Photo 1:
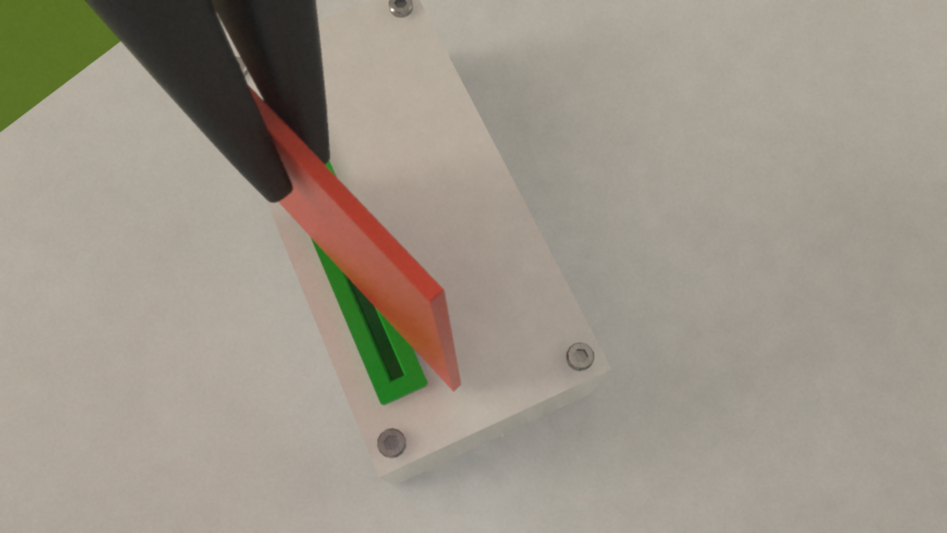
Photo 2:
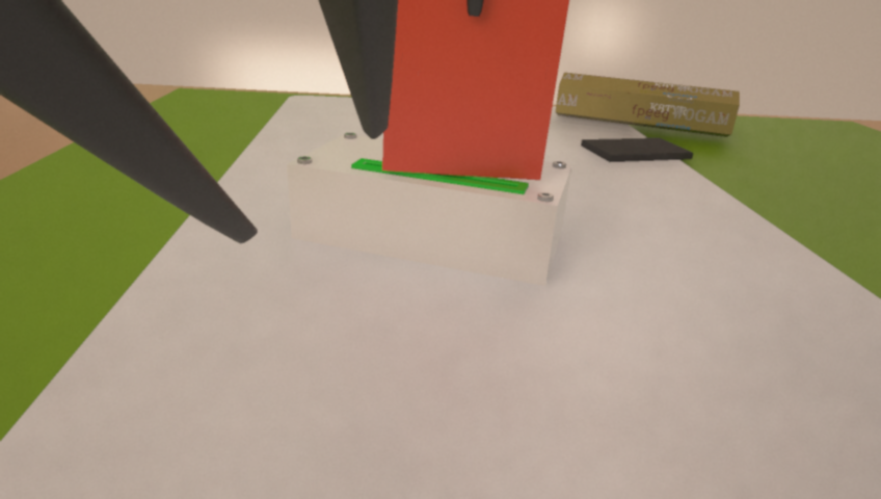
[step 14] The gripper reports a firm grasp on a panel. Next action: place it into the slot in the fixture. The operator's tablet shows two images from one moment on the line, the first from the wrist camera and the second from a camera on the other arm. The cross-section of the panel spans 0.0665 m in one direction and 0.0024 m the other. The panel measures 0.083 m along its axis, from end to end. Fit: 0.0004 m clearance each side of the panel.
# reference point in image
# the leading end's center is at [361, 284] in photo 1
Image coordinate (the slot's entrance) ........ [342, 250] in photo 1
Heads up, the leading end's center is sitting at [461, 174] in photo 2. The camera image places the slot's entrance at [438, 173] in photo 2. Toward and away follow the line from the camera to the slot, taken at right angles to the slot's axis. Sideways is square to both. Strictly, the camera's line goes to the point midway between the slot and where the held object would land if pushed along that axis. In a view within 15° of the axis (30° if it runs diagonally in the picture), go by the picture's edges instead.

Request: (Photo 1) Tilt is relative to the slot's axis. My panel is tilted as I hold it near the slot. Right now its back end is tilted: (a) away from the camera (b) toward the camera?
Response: b
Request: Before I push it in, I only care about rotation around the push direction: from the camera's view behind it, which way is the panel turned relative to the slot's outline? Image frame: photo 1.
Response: Counterclockwise
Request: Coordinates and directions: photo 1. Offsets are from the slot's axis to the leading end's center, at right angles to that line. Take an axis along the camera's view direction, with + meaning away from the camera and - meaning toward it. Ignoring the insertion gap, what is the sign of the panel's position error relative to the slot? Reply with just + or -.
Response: -
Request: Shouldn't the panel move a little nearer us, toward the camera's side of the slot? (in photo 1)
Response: No
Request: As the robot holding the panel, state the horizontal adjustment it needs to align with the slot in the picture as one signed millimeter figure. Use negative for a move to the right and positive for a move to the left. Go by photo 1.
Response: +1 mm
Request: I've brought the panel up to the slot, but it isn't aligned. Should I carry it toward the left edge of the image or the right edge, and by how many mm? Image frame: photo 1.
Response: The left edge, 1 mm
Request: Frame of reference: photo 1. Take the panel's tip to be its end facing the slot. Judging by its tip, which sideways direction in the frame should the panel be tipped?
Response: Left
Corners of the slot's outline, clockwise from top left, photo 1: [287, 138], [299, 134], [404, 374], [391, 380]
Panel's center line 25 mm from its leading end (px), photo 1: [343, 252]
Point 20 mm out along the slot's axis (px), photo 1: [328, 219]
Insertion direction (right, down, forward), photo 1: [0.00, 0.31, 0.95]
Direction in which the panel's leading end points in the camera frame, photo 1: [0.01, 0.28, 0.96]
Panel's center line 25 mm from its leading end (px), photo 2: [467, 115]
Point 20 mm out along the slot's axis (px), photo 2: [441, 126]
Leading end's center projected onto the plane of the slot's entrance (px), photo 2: [461, 176]
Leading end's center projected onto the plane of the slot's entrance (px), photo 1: [361, 285]
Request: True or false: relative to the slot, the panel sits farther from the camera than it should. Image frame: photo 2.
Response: False
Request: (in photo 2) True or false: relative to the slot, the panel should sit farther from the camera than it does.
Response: True
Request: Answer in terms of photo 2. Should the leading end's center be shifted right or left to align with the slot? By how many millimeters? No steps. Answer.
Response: Left, 10 mm
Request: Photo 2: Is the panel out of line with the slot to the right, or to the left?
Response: right
